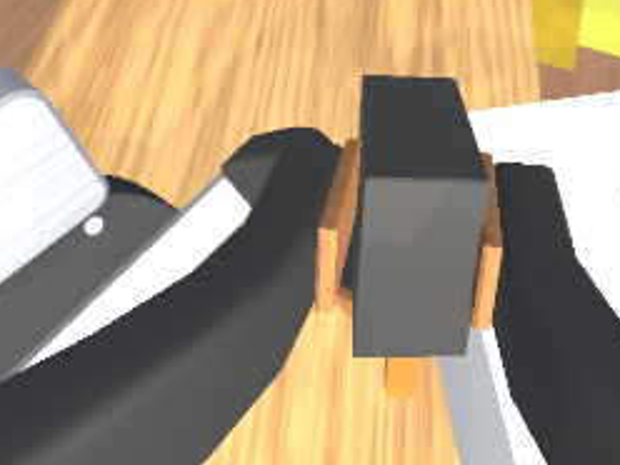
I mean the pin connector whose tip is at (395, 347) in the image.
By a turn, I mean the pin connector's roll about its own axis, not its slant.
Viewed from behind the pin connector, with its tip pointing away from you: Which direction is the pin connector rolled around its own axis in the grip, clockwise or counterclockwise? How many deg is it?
Counterclockwise, 8°
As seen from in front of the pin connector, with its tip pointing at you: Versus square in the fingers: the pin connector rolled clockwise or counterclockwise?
Clockwise
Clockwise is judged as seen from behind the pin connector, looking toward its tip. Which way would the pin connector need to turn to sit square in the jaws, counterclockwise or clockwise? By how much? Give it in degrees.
Clockwise, 8°
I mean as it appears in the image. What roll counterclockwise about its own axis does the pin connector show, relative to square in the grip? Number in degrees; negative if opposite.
8
